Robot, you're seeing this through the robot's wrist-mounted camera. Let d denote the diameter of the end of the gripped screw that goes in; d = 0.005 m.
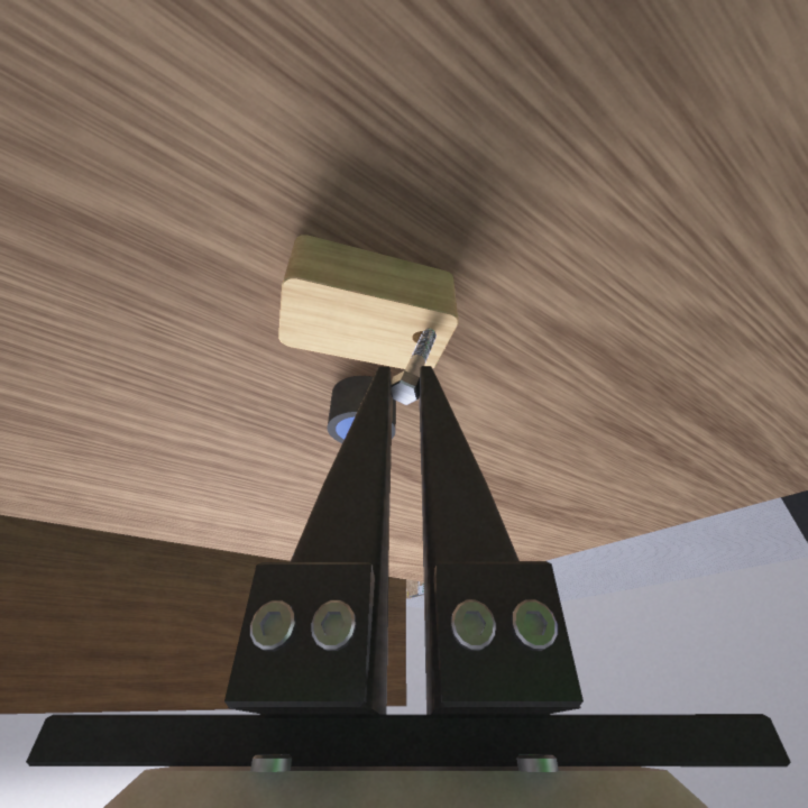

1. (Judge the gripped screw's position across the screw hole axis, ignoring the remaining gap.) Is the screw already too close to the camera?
Yes

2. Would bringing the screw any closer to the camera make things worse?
Yes

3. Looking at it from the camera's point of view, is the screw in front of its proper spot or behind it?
front

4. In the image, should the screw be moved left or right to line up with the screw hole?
Left

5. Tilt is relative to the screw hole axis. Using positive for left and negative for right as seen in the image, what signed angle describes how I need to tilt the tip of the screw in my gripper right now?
15°

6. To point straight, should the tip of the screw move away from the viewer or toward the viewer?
toward

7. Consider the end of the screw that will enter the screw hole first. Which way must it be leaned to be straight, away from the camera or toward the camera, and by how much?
Toward the camera, 13°

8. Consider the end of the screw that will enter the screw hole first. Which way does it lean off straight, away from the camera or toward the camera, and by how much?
Away from the camera, 13°
